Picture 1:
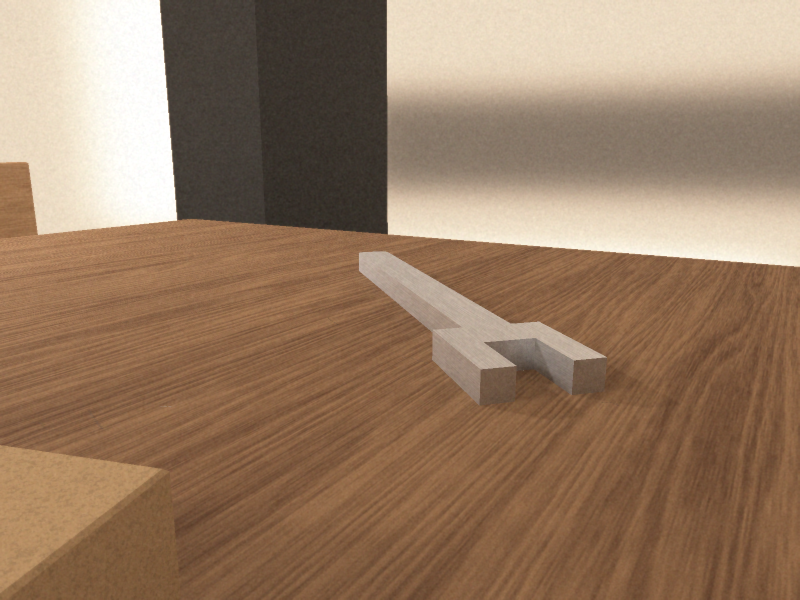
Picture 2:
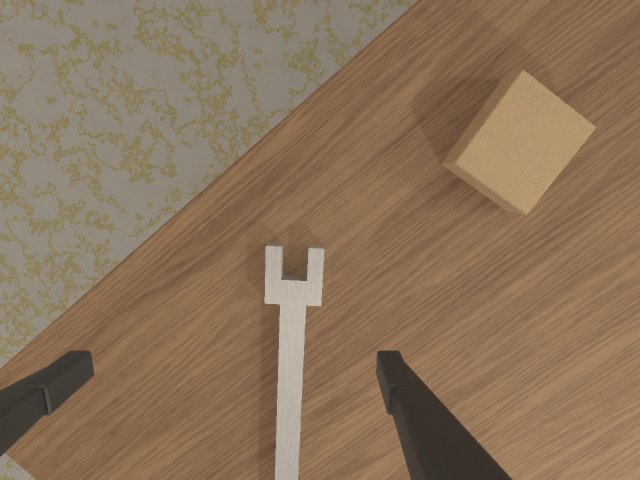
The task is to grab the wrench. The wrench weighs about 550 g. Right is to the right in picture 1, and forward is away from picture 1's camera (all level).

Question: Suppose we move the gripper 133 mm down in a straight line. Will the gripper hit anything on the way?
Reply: No
